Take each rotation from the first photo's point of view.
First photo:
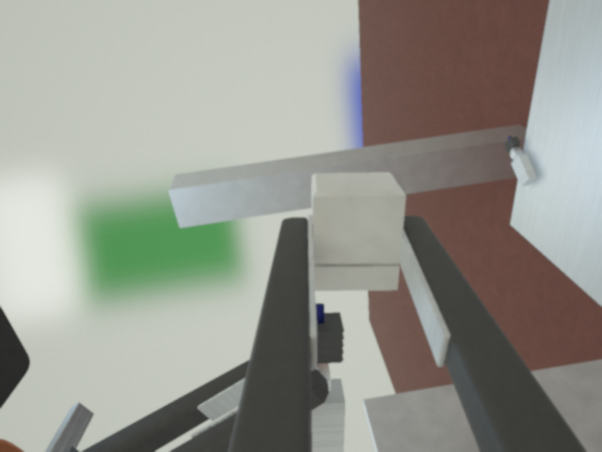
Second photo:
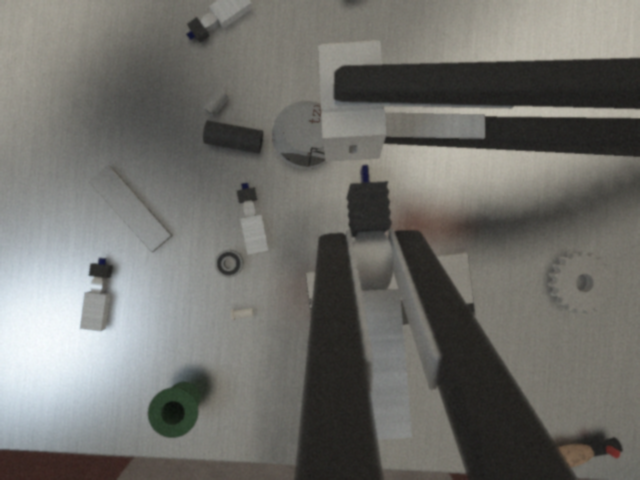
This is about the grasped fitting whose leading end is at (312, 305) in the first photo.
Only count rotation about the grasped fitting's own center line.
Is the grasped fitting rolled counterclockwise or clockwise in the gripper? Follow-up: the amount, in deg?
0.2° counterclockwise
